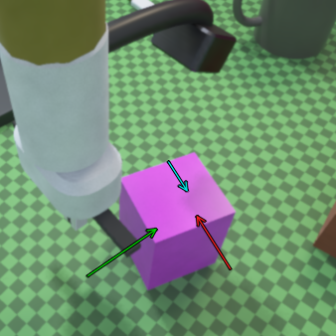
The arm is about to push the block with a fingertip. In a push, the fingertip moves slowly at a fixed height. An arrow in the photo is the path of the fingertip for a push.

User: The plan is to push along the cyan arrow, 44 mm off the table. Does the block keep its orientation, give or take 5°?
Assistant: No.

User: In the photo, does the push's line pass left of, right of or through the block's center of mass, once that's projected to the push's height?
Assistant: Right of it

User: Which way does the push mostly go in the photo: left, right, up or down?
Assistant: down

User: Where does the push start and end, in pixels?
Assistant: From (168, 161) to (186, 190)
